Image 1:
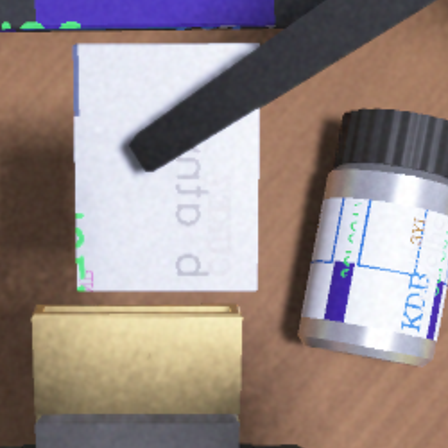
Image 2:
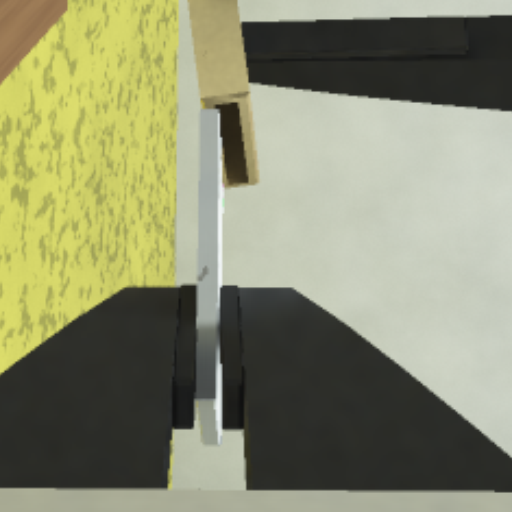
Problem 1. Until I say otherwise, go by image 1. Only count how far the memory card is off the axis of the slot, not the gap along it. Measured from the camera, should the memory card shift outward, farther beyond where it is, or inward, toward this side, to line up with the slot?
Inward
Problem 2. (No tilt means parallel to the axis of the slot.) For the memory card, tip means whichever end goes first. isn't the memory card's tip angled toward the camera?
yes
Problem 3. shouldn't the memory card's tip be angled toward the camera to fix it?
no
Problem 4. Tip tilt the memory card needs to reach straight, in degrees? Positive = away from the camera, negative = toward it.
+7.4°
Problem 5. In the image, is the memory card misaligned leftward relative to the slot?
No
